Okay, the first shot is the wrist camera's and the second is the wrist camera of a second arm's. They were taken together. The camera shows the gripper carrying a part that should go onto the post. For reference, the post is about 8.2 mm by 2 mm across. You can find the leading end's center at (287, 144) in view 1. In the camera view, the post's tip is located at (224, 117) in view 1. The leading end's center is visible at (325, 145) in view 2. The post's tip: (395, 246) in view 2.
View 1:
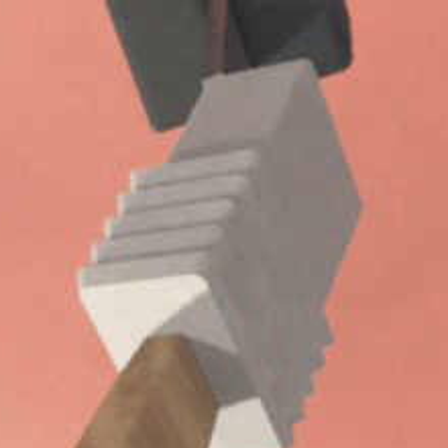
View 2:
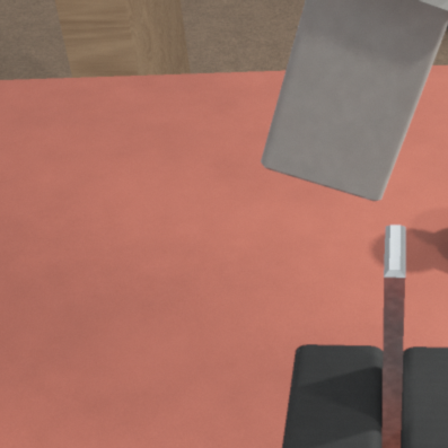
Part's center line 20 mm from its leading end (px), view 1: (220, 291)
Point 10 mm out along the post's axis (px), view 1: (221, 164)
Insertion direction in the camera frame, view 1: [0.14, -0.64, 0.75]
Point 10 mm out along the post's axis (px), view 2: (397, 150)
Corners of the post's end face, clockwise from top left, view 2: (390, 224), (400, 225), (400, 269), (389, 269)
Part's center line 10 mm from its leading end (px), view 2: (362, 33)
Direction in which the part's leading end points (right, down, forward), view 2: [-0.32, 0.79, 0.53]
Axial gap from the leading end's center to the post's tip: 0.0104 m
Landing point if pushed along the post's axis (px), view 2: (329, 245)
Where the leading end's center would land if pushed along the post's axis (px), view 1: (287, 96)
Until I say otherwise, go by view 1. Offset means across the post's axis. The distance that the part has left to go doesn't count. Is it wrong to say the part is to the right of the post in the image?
No
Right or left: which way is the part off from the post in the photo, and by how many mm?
Right, 5.7 mm
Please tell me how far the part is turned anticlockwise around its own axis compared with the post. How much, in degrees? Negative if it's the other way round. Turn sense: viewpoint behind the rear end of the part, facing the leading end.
+1
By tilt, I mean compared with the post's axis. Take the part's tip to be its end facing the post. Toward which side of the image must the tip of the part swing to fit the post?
Left
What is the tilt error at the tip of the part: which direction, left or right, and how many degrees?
Right, 15°
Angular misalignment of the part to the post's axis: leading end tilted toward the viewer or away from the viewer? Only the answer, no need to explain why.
Toward
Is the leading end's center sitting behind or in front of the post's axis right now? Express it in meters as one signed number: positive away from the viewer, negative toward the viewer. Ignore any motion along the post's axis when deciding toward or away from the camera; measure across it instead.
-0.0020
